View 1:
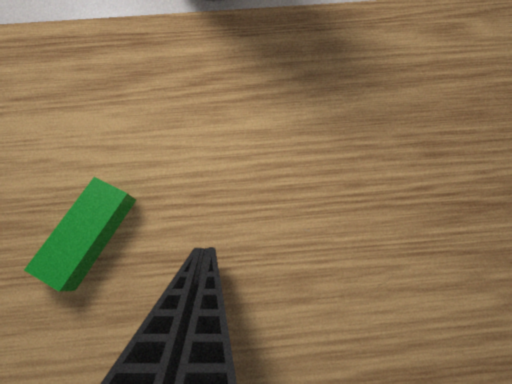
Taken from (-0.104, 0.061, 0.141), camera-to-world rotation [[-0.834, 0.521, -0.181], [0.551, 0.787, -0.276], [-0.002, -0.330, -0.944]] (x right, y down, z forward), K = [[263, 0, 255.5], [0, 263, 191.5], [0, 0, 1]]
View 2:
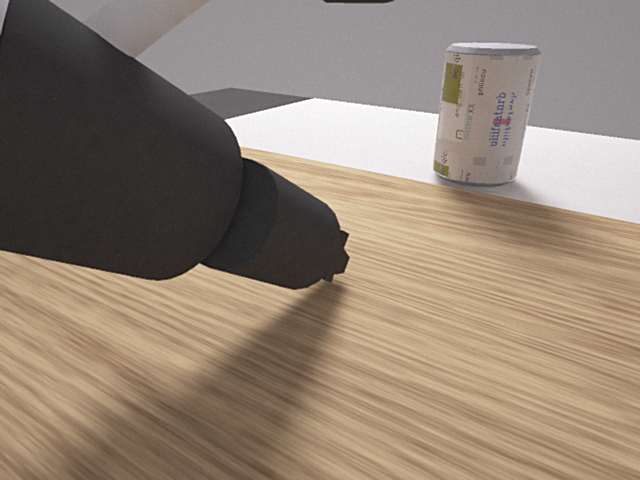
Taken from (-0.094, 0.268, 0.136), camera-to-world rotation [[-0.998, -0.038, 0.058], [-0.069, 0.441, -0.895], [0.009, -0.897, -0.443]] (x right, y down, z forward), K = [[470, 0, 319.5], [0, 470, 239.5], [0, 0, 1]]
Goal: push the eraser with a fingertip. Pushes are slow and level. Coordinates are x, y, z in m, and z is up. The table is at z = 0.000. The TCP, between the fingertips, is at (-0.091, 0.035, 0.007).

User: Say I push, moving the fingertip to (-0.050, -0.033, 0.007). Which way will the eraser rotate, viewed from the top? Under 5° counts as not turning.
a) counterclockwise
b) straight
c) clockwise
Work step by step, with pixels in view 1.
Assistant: The push goes from (205, 253) to (78, 188).
In view 1, it goes mostly left.
The center of mass is at (85, 231).
The push's line passes above the center of mass.
Pushing left, above the center of mass, turns it counterclockwise.
Answer: a
